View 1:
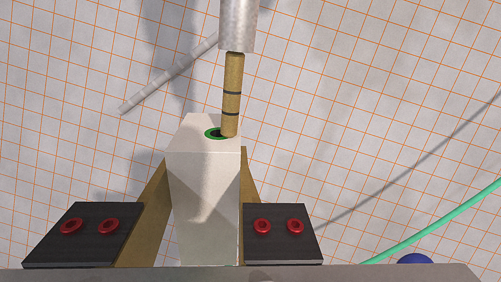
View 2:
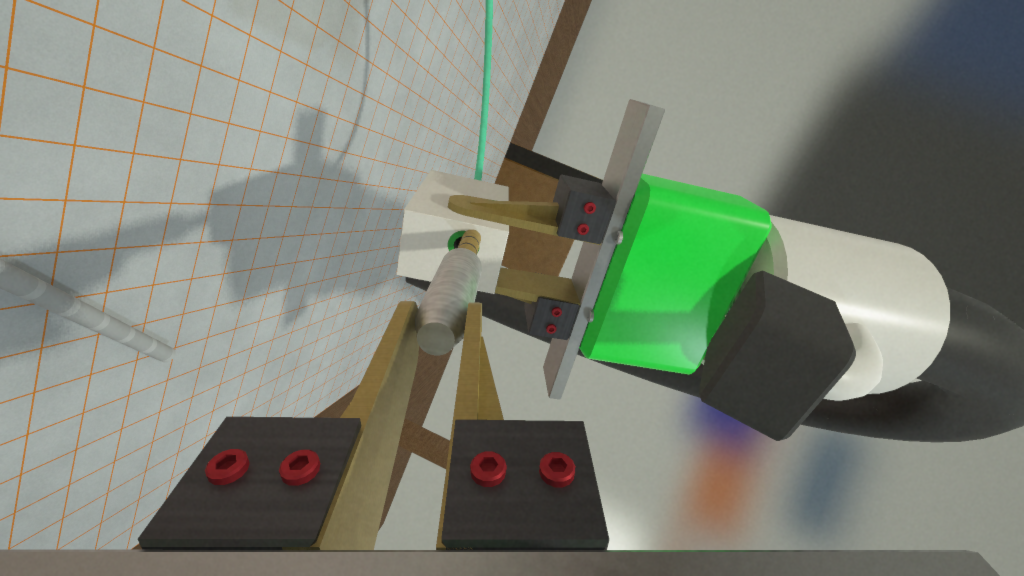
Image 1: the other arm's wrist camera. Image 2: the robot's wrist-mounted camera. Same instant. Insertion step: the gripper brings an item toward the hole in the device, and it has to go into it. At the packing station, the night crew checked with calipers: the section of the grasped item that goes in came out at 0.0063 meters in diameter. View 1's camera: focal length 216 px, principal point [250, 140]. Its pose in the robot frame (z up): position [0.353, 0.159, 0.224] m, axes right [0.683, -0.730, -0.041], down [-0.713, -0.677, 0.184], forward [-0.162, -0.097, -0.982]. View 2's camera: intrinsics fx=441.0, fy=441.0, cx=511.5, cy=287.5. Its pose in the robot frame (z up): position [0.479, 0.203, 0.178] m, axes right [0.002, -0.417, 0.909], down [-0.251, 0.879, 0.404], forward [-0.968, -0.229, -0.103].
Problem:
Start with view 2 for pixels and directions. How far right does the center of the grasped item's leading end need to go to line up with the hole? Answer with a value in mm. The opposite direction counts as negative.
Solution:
-2.4

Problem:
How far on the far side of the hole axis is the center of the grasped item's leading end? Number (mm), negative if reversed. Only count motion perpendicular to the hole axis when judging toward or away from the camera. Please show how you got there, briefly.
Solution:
View 2: tip at [472, 237], hole at [463, 245]
View 1: tip at [228, 135], hole at [218, 133]
Let g be the gap along the axis, d the offset away from view 2's camera, and s the offset to the right in view 2
s ≈ 2.4 mm
In view 2 it looks -3.5 mm out along the axis: 0.38 g + 0.92 d - 0.02 s = -3.5
In view 1 it looks -0.9 mm out along the axis: 0.9 g + 0.04 d - 0.43 s = -0.9
Solving: g = 0.3 mm, d = -3.9 mm
=> -3.9

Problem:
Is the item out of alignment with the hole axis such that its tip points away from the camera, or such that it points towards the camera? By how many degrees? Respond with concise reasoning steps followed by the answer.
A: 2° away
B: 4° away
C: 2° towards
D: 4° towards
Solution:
Tip at [472, 237]
50 mm back along its center line: [451, 296]
If it were straight, that would be at [458, 310]
The difference has a component of 12.0 px towards the camera
At about 3.54 px/mm, that's 12.0 / 3.54 = 3.4 mm
Its rear end leans asin(3.4 / 50) = 4° that way, so its tip points away from the camera
=> B

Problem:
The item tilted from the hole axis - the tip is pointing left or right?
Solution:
Right

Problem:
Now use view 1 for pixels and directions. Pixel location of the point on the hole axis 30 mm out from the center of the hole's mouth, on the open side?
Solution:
[217, 50]

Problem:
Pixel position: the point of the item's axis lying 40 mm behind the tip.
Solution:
[238, 15]

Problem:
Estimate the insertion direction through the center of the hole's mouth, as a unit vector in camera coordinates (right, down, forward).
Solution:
[-0.05, 0.89, 0.46]

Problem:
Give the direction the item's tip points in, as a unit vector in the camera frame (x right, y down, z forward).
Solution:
[-0.12, 0.90, 0.41]

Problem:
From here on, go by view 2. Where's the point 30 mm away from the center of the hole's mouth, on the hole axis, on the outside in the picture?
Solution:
[454, 284]

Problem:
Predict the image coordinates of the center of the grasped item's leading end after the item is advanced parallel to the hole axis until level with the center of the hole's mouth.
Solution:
[472, 237]

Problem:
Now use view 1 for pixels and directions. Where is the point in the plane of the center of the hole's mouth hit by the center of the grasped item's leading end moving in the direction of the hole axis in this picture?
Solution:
[228, 136]

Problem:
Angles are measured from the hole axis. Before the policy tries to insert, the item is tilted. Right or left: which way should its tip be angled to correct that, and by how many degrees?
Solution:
Right, 4 degrees
